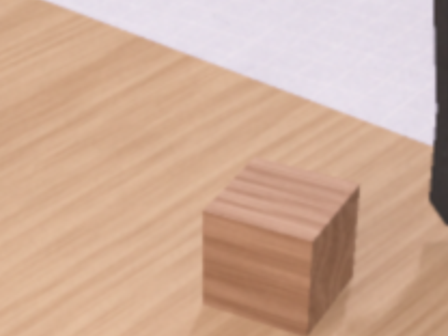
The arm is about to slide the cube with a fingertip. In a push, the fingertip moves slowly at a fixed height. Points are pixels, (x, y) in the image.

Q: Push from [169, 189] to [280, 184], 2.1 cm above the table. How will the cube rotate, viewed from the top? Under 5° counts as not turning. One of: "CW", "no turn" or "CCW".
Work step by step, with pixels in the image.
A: In the image, it goes mostly right.
The center of mass is at [280, 244]. Projected to the push's height, it's at [280, 226].
The push's line passes above the center of mass.
Pushing right, above the center of mass, turns it clockwise.
Answer: CW
